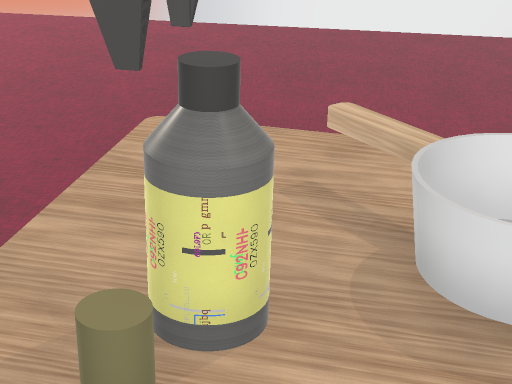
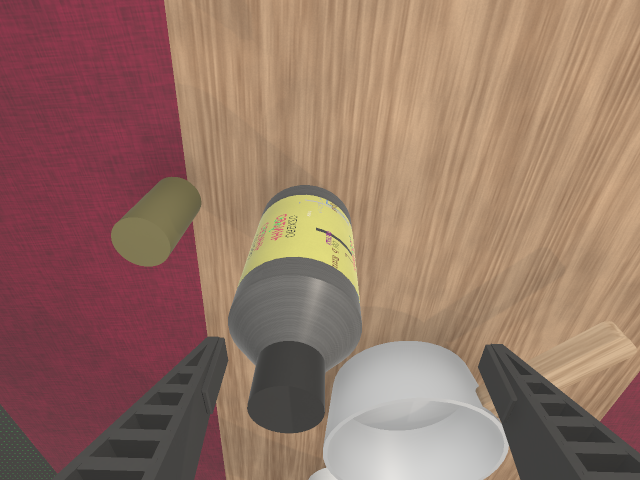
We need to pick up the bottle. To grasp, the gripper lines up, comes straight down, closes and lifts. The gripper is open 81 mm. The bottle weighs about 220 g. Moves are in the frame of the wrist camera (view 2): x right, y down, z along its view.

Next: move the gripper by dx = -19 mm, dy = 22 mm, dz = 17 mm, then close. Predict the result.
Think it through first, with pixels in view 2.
Open fingertips: (187, 394) and (407, 400)
Their height above the table: 131 mm
Way in: clear.
The fingers overlap it by 4 mm from their tips.
Width at the pads: 27 mm
Once gripped, the pads press on it head-on.
Weight: about 220 g
Center of mass: (300, 277), 2 mm horizontally from the middle of where it's gripped
The pads can hold that.
Answer: It's held firmly, and lifts cleanly.

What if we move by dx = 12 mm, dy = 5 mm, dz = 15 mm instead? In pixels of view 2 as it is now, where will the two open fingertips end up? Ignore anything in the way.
(269, 348) and (494, 354)

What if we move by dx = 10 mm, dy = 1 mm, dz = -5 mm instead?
(256, 357) and (522, 364)

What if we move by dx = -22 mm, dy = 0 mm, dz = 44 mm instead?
(201, 318) and (385, 323)

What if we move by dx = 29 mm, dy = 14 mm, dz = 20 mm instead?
(317, 369) and (534, 375)

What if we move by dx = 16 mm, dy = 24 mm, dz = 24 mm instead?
(283, 393) and (493, 398)

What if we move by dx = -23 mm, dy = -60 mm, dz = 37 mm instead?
(194, 179) and (387, 183)

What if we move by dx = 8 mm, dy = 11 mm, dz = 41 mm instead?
(269, 346) and (458, 351)
